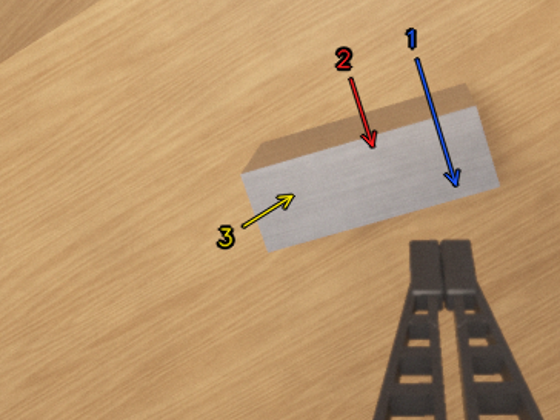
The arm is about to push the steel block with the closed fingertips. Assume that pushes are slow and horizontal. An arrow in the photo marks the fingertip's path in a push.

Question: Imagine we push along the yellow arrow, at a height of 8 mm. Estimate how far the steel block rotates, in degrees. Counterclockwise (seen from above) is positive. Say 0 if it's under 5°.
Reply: 0
